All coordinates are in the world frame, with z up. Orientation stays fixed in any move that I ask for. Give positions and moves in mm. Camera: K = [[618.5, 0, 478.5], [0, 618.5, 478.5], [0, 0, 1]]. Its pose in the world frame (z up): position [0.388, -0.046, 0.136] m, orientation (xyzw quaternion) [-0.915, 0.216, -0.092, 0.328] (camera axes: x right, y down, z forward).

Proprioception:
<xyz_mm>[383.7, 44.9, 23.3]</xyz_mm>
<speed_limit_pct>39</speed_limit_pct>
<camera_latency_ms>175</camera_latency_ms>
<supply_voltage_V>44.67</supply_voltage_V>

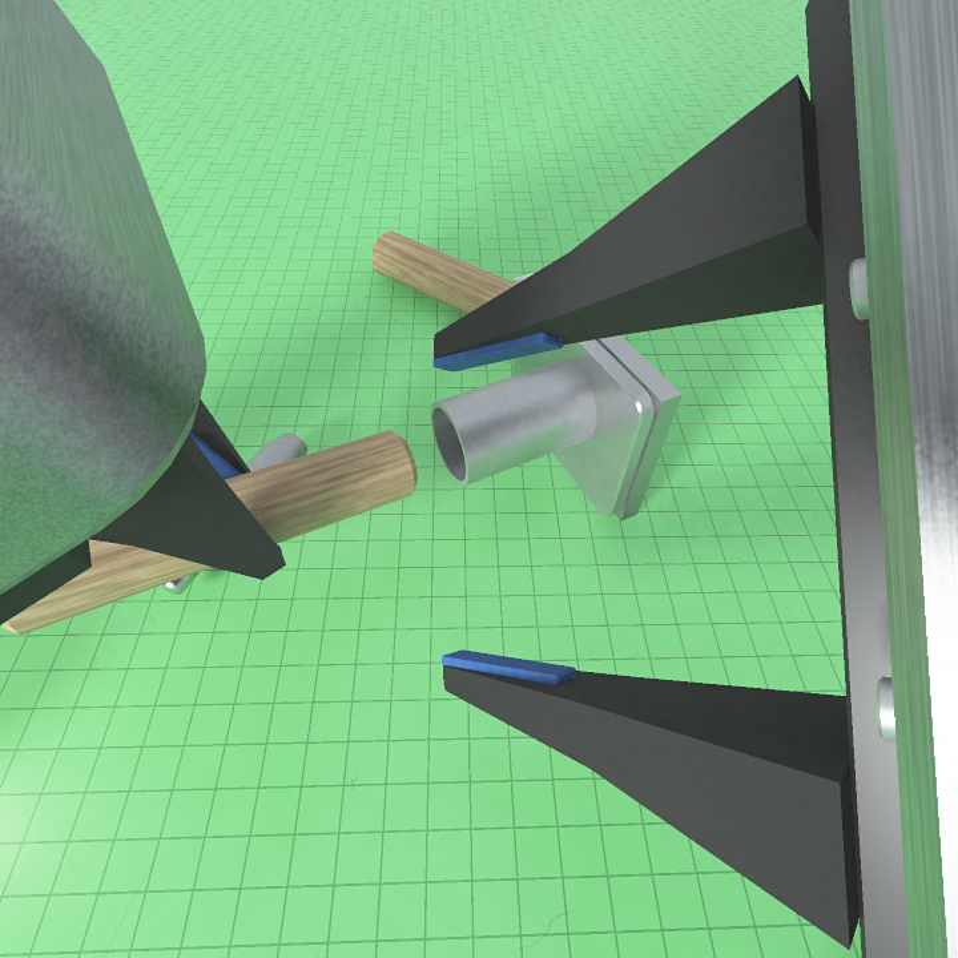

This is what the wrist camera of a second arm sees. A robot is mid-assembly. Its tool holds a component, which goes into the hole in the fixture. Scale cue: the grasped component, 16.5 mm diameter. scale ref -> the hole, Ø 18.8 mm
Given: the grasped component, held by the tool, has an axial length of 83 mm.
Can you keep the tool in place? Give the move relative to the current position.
[0.0, 0.0, 0.0]
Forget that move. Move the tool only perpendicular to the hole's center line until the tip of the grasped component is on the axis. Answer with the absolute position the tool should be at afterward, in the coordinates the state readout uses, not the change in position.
[383.7, 44.7, 24.0]
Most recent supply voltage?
44.67 V
